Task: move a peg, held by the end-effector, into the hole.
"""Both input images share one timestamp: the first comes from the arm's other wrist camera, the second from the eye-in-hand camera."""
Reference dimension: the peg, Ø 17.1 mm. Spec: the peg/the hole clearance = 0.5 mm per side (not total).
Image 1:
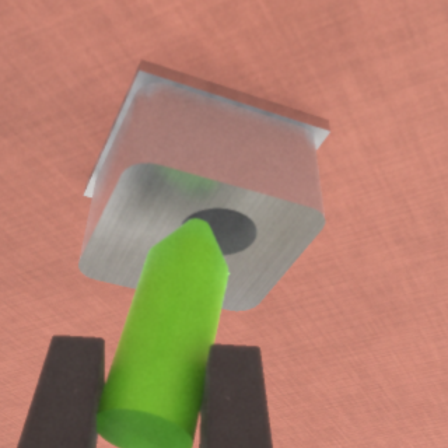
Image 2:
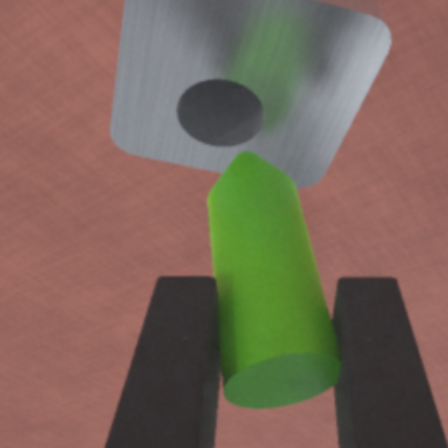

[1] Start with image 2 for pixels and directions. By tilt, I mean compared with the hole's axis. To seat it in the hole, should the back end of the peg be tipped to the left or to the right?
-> left

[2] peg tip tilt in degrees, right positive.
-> -10.0

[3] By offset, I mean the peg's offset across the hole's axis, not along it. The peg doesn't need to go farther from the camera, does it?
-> No, it doesn't.

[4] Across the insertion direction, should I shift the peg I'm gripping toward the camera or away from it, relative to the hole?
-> I should shift it toward the camera.

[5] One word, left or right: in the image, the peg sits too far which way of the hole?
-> right

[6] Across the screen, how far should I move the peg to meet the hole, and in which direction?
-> 6 mm to the left
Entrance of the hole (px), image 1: (218,232)
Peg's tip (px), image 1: (198,226)
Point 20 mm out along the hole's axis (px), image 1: (216,312)
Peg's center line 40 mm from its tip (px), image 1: (148,412)
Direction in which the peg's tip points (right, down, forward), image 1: [0.16, -0.61, 0.78]
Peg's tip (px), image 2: (245,159)
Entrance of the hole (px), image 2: (220,114)
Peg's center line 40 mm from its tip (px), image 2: (279,356)
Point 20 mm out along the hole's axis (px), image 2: (209,188)
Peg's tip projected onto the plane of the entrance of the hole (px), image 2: (247,144)
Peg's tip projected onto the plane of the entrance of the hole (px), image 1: (199,209)

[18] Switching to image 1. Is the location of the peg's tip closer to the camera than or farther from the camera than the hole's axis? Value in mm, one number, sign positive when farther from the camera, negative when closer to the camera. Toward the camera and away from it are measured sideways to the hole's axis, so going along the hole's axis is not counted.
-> -9

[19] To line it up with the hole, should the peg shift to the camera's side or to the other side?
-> the other side
